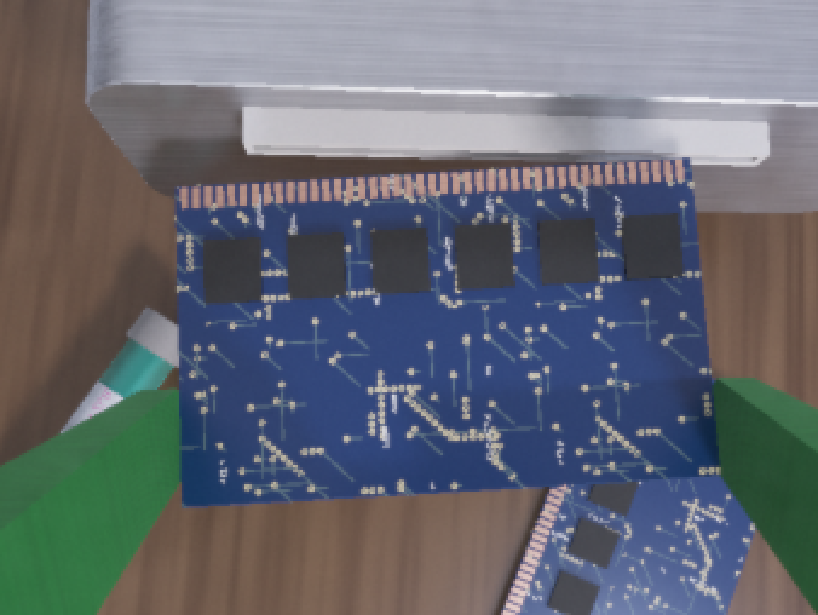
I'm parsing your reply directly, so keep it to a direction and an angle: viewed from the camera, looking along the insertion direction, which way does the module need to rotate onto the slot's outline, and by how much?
clockwise 6°
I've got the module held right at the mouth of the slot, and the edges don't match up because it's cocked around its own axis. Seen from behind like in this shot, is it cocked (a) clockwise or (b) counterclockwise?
b
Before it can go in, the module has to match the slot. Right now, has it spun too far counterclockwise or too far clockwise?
counterclockwise
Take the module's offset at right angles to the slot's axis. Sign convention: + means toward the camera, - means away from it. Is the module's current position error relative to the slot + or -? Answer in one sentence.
The error is +.
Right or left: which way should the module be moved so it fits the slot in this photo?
right
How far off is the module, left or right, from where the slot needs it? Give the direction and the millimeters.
14 mm left
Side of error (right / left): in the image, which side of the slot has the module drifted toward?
Left
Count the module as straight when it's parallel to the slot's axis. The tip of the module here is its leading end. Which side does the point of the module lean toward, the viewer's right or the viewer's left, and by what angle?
The viewer's left, 2°
